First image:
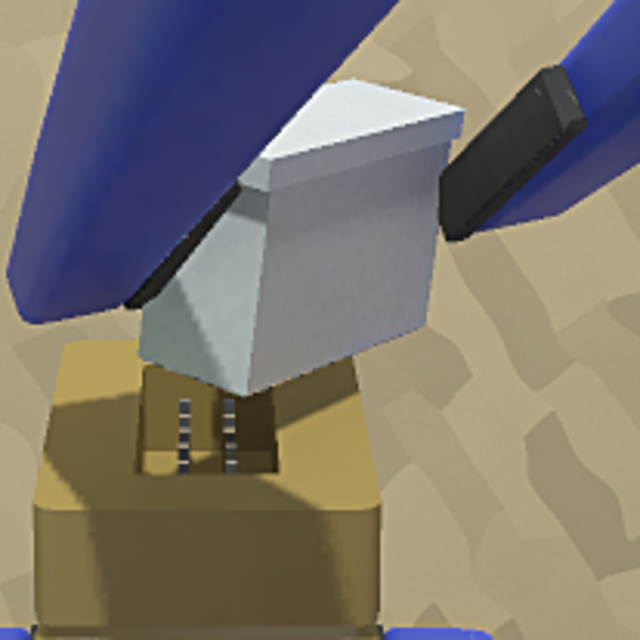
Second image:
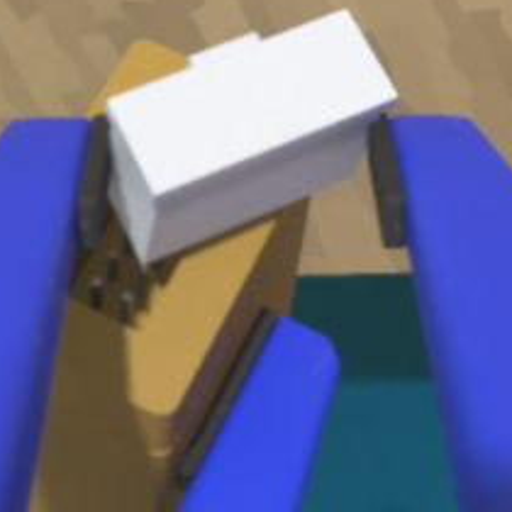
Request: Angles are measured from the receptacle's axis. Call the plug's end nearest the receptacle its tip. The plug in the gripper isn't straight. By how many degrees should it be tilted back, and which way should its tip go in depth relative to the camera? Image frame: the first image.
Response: 2°, tip toward the camera

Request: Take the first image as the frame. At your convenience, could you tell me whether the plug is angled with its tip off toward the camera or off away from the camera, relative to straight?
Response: Away

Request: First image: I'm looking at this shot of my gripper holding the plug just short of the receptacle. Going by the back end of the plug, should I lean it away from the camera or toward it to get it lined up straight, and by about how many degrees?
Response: Away from the camera, 2°

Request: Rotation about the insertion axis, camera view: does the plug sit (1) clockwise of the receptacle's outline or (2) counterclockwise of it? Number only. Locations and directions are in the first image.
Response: 1

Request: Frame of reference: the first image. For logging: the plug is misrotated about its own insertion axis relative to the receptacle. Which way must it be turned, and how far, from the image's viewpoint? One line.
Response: counterclockwise 37 degrees

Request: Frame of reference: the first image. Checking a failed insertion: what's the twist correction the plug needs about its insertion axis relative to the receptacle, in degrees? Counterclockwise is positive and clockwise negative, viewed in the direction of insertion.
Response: 37°

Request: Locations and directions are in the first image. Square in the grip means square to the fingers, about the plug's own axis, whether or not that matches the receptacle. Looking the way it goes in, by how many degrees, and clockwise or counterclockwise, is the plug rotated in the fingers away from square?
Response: It's rotated 27° counterclockwise away from square.

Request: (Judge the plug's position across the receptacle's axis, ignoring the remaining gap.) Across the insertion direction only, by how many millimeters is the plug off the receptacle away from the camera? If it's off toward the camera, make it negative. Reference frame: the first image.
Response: +4.4 mm

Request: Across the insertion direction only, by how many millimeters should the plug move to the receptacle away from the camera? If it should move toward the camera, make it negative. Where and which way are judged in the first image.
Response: -4.4 mm

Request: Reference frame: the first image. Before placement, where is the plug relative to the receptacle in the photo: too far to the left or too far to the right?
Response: It's too far to the right.

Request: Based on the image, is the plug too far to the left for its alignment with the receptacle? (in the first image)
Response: No

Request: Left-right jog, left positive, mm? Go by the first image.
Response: 5.1 mm

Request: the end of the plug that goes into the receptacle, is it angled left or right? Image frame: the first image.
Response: left
